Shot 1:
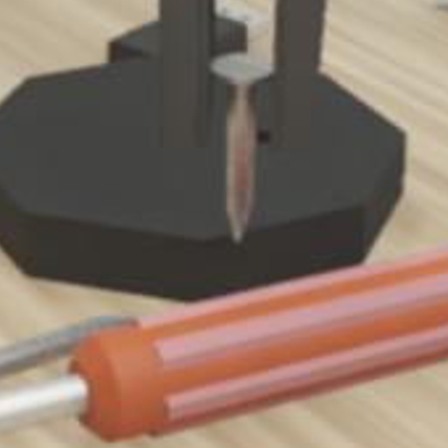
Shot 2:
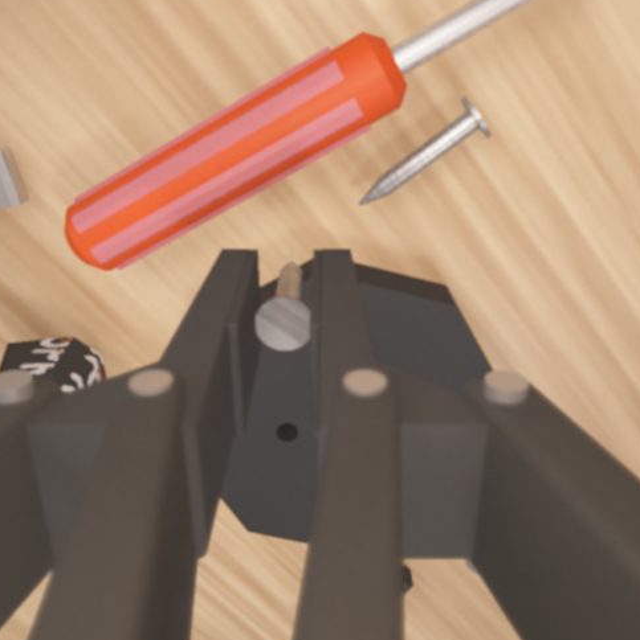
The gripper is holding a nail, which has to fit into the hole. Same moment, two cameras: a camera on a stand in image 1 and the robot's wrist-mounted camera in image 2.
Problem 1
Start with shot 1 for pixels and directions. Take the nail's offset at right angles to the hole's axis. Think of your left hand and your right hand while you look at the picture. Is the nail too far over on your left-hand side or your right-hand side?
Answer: It's too far over on the left-hand side.

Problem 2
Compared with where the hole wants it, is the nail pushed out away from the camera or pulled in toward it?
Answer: Pulled in
